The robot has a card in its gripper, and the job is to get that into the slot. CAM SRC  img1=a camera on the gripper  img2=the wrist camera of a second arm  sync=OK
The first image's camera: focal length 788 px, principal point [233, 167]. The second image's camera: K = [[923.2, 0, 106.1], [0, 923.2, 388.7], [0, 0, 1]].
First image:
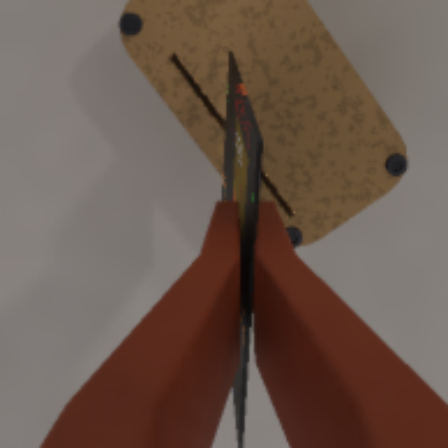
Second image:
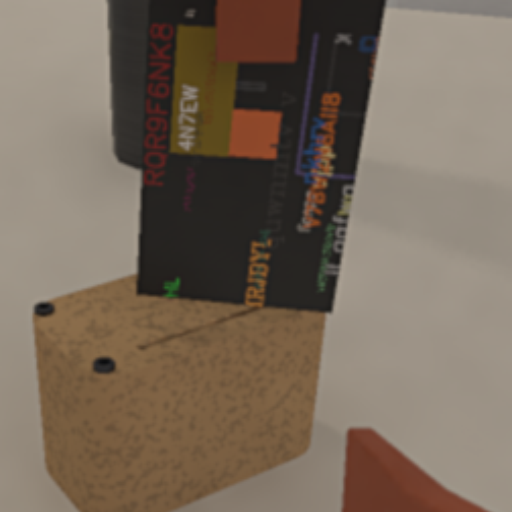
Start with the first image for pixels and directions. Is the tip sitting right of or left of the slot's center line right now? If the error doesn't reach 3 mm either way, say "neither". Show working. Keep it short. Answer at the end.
Tip at [225, 153], slot at [233, 138]
Gap along the axis ≈ 6.4 mm
Pushed straight in, it lands at [225, 148]
Its miss has a component of 7.8 px left
Scale that way ≈ 3.68 px/mm
Offset = 7.8 / 3.68 = 2.1 mm
Answer: neither

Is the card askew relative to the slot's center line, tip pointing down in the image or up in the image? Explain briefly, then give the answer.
Tip at [225, 153]
50 mm back along its center line: [236, 222]
If it were straight, that would be at [225, 211]
The difference has a component of 11.1 px down in the image
At about 4.71 px/mm, that's 11.1 / 4.71 = 2.4 mm
Its rear end leans asin(2.4 / 50) = 3° that way, so its tip points up in the image
Answer: Up

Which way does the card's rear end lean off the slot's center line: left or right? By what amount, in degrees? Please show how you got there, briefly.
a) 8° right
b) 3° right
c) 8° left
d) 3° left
Tip at [225, 153]
50 mm back along its center line: [236, 222]
If it were straight, that would be at [225, 211]
The difference has a component of 11.5 px right
At about 4.92 px/mm, that's 11.5 / 4.92 = 2.3 mm
Its rear end leans asin(2.3 / 50) = 3° that way, so its tip points left
Answer: b

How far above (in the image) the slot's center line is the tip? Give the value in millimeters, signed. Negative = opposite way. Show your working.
Tip at [225, 153], slot at [233, 138]
Gap along the axis ≈ 6.4 mm
Pushed straight in, it lands at [225, 148]
Its miss has a component of 10.1 px down in the image
Scale that way ≈ 3.61 px/mm
Offset = 10.1 / 3.61 = 2.8 mm
Answer: -2.8

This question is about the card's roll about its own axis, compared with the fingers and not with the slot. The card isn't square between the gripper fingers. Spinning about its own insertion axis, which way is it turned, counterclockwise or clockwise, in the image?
clockwise

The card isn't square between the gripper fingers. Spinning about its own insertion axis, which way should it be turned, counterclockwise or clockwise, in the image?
counterclockwise

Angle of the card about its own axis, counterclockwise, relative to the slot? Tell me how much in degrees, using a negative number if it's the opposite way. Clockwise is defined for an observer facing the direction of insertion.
-39

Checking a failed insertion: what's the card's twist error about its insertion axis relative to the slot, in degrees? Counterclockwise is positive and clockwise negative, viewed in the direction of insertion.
-39°
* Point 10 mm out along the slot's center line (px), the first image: [233, 146]
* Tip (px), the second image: [232, 303]
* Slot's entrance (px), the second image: [221, 319]
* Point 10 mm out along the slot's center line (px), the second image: [223, 288]
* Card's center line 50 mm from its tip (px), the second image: [252, 123]
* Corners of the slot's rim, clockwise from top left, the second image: [139, 345], [294, 293], [297, 295], [142, 348]
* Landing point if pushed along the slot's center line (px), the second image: [231, 323]

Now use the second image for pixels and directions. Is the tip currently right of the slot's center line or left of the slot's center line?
Right

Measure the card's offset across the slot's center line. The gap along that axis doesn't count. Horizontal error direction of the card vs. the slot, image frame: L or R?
R
